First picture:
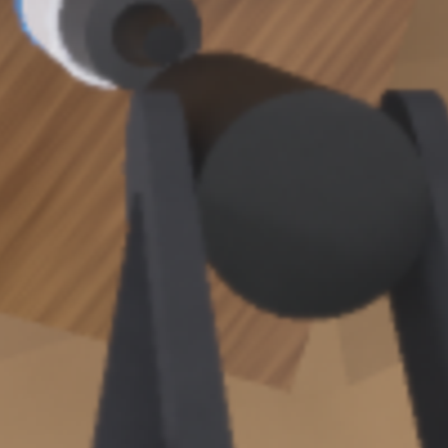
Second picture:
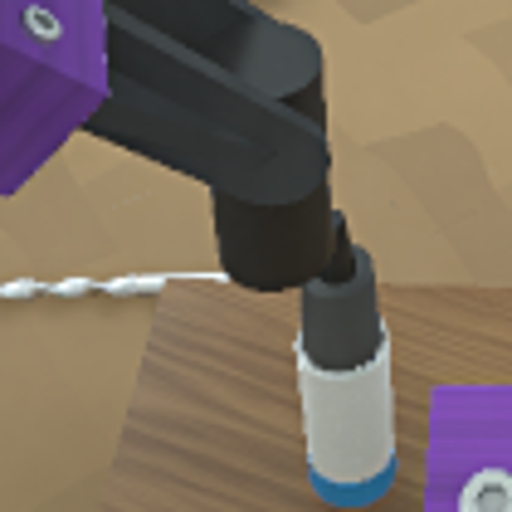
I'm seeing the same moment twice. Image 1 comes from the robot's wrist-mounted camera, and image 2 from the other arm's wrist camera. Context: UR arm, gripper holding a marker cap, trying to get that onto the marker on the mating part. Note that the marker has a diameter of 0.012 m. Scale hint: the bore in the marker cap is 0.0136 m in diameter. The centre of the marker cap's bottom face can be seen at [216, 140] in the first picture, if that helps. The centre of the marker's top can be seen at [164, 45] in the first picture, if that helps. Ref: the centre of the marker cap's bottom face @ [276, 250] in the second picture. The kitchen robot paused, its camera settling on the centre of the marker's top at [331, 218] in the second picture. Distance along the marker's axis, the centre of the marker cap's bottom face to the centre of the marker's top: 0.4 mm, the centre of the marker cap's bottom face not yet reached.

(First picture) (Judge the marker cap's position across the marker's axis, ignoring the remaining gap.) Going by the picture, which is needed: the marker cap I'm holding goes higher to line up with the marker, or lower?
higher

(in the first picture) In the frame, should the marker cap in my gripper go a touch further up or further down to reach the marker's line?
up

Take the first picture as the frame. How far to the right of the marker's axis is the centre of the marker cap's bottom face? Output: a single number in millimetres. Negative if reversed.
5

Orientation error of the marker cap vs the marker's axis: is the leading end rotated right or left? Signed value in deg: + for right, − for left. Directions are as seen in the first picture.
1

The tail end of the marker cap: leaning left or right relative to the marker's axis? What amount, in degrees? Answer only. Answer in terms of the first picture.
left, 1°
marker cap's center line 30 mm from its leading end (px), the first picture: [298, 196]
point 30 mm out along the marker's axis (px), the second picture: [318, 56]
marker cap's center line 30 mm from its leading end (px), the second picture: [261, 83]
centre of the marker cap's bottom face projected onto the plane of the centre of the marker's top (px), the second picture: [276, 252]
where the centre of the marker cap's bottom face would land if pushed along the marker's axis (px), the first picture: [215, 139]

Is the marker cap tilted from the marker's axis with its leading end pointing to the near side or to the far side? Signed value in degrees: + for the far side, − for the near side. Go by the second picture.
-1

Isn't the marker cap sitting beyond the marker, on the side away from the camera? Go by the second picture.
No

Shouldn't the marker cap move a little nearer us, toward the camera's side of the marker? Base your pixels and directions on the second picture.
No
